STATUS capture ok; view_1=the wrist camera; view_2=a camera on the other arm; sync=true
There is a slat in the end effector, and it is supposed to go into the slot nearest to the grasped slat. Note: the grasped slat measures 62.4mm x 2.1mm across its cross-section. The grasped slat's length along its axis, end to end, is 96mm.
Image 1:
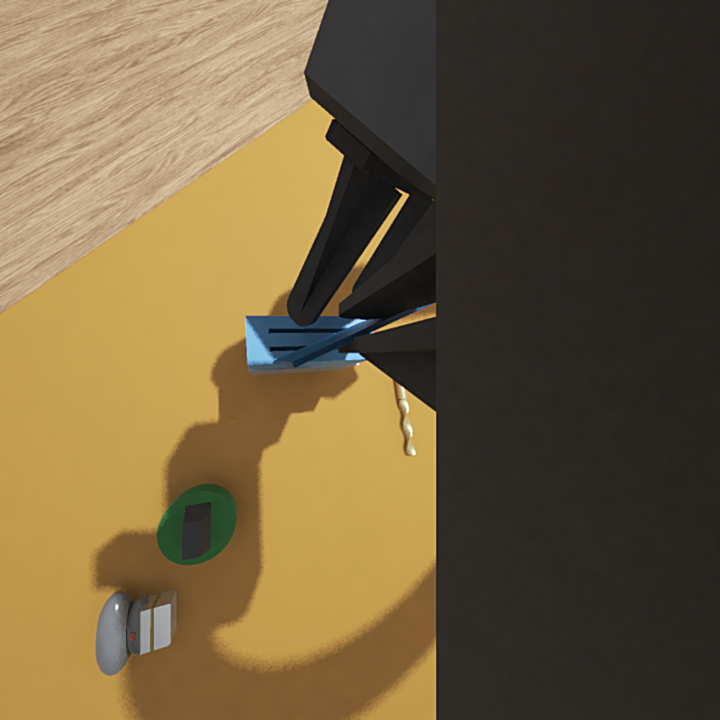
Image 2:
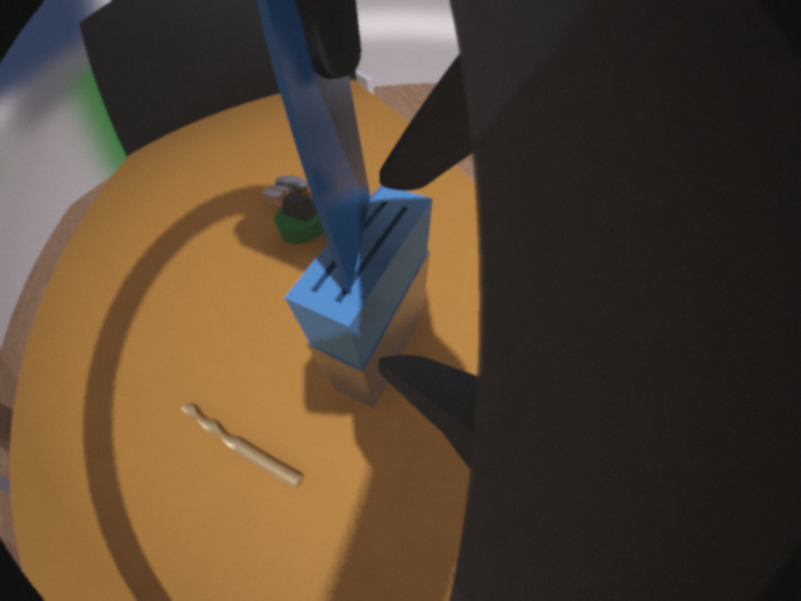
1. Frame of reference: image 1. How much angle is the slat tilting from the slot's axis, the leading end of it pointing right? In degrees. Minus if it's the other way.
-1

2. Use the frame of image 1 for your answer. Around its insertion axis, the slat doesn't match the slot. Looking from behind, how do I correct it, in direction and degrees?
Clockwise by 22°

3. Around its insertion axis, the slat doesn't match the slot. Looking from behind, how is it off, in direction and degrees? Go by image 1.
Counter-clockwise by 22°

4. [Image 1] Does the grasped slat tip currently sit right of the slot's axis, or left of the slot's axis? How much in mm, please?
left, 1 mm

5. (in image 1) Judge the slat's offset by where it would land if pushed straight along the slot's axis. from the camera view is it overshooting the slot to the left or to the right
to the left

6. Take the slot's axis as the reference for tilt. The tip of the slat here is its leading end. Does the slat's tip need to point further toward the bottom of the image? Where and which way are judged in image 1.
Yes

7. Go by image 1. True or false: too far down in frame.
False

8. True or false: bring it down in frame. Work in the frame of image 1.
True

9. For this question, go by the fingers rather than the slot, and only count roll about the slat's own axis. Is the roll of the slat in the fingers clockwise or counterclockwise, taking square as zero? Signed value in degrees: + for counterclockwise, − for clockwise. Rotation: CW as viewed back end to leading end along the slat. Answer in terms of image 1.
25
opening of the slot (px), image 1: [320, 347]
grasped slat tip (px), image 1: [319, 342]
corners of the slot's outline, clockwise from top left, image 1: [270, 347], [364, 344], [364, 347], [270, 351]
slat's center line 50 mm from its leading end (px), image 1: [340, 335]
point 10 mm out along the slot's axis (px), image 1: [323, 345]
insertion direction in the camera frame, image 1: [-0.33, 0.10, 0.94]
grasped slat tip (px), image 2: [360, 236]
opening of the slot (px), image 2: [353, 239]
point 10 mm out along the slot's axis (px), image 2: [350, 222]
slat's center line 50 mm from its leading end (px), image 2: [334, 128]
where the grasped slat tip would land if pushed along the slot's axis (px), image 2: [360, 240]
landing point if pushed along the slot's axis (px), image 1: [318, 342]
